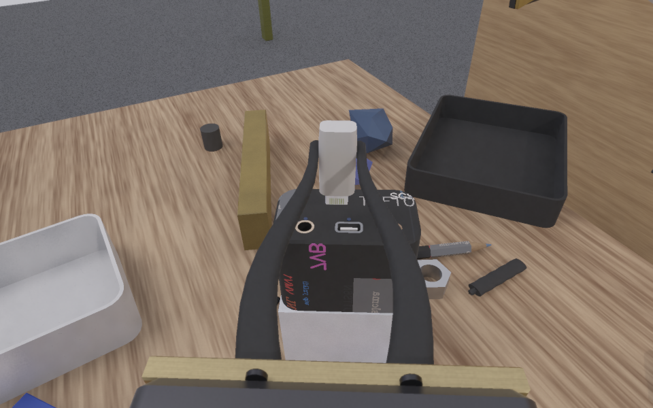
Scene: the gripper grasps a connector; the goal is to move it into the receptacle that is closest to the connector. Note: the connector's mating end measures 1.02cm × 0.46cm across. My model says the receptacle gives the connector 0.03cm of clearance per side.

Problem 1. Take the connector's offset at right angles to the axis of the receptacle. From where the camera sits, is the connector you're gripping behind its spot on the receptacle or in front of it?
Behind

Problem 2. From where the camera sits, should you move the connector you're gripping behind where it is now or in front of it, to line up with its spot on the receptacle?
In front

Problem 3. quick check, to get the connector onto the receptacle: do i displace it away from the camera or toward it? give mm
toward the camera, 4.1 mm

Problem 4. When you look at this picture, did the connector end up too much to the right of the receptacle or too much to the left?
left

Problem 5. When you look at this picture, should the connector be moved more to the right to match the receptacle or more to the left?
right
